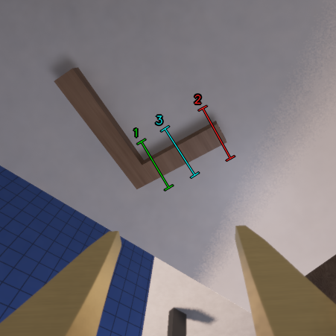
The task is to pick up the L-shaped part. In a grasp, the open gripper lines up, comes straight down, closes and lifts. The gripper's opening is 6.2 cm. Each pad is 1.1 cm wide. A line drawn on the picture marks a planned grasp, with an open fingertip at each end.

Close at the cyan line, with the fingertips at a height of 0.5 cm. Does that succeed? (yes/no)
yes
